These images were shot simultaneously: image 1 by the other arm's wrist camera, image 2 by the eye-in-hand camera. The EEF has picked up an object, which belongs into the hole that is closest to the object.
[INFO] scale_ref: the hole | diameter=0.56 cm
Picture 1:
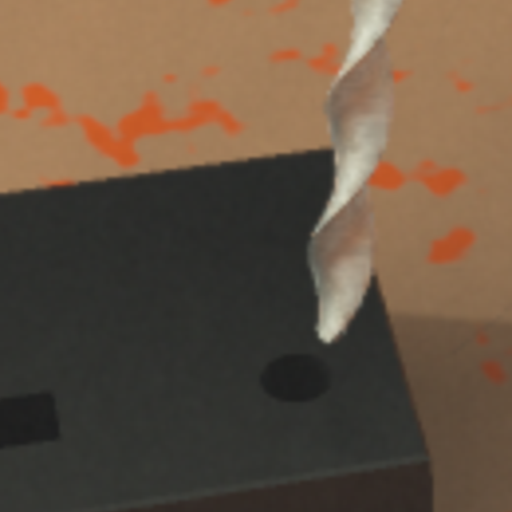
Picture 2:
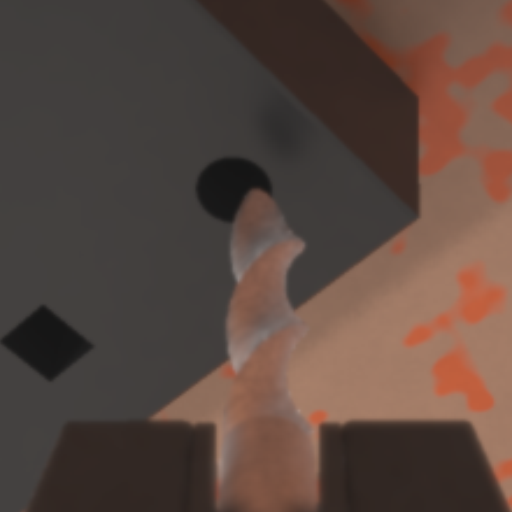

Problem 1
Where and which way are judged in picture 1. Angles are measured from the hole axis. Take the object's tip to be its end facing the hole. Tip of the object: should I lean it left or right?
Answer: Right.
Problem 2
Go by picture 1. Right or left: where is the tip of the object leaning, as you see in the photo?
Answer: left
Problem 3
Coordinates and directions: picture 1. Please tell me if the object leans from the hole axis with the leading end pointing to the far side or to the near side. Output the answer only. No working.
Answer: near side
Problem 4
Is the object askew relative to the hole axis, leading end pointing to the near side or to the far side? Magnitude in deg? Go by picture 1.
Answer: near side, 6°
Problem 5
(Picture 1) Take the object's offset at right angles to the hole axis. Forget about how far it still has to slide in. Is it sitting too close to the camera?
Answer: Yes
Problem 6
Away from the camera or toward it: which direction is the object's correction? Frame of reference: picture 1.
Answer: Away from the camera.
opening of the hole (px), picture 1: [296, 377]
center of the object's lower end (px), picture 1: [332, 323]
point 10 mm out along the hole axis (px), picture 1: [288, 278]
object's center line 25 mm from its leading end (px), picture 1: [368, 34]
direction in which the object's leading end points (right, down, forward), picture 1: [-0.17, 0.79, 0.59]
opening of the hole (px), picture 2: [234, 190]
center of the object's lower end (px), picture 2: [267, 220]
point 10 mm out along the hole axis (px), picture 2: [222, 269]
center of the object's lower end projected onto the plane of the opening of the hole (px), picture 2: [272, 176]
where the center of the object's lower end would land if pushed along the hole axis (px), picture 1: [336, 380]
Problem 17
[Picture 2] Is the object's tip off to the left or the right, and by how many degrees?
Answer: The left, 2°
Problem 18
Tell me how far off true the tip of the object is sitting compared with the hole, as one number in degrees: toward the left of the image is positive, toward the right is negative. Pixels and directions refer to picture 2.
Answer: 2°
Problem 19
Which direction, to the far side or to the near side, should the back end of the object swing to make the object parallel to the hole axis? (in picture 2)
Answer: far side
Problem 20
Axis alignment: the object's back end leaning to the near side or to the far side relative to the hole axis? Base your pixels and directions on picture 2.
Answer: near side
